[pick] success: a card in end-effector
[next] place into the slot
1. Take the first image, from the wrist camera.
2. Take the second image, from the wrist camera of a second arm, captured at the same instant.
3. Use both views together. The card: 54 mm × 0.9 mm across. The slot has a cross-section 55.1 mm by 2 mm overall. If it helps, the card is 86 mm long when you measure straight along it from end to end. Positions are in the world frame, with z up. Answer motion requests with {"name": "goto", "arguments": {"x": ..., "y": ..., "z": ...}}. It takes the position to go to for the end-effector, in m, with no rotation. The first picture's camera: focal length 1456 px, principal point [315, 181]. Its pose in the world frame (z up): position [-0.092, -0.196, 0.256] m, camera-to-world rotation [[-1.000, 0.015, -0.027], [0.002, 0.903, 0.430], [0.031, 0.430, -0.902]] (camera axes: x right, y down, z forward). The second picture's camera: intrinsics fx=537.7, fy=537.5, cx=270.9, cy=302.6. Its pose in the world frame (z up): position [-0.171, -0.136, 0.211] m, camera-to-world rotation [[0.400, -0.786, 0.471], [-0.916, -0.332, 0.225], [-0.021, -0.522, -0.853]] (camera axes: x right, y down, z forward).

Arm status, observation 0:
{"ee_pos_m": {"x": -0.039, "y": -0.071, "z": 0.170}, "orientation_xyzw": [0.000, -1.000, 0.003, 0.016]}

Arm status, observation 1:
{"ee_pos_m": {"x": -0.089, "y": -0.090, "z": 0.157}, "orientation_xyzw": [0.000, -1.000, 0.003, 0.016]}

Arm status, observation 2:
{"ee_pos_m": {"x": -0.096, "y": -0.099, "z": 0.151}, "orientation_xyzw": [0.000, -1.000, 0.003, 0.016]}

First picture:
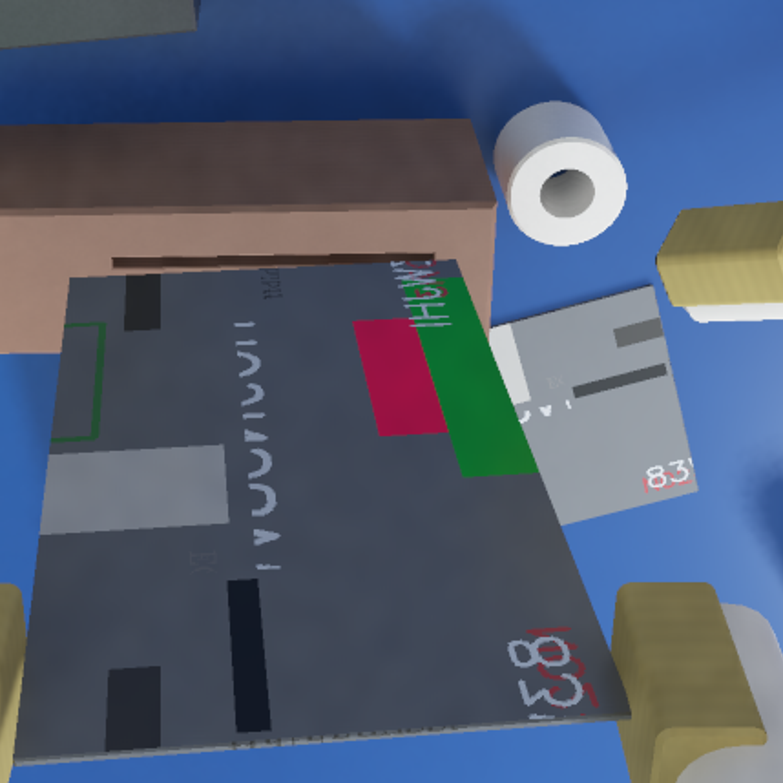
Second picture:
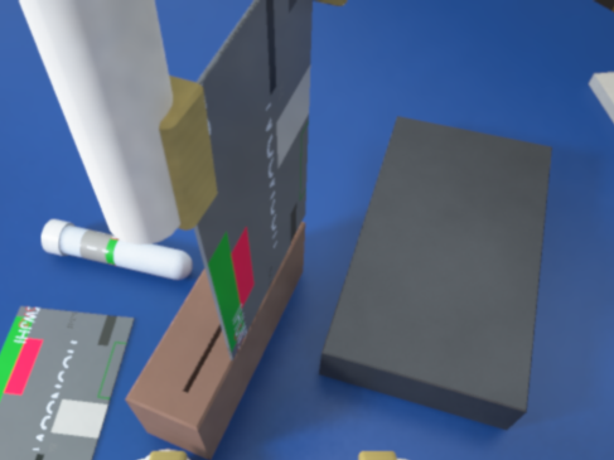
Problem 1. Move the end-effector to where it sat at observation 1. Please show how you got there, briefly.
Now at {"x": -0.096, "y": -0.099, "z": 0.151}
Move by {"x": 0.007, "y": 0.009, "z": 0.006}
x: -0.096 + 0.007 = -0.089
y: -0.099 + 0.009 = -0.090
z: 0.151 + 0.006 = 0.157
Final answer: {"name": "goto", "arguments": {"x": -0.089, "y": -0.090, "z": 0.157}}
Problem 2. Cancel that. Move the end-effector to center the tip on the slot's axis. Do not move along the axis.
{"name": "goto", "arguments": {"x": -0.097, "y": -0.078, "z": 0.151}}
